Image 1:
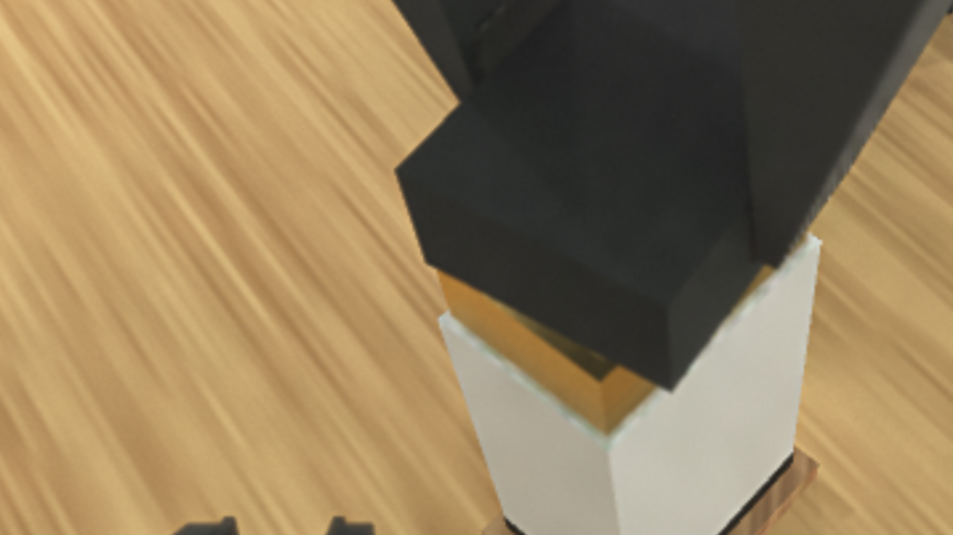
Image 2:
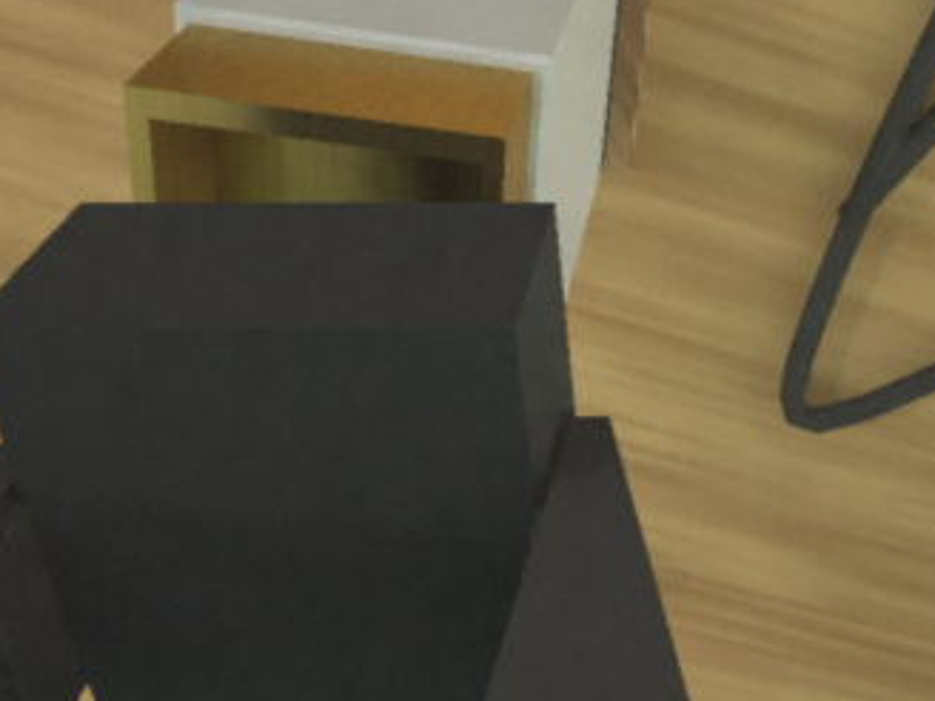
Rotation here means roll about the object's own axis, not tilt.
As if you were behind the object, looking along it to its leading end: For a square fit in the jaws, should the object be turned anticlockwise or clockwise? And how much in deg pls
0 degrees
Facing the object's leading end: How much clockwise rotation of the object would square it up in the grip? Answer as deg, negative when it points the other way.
0
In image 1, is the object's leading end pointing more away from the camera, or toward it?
away
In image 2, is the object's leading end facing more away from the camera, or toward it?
away
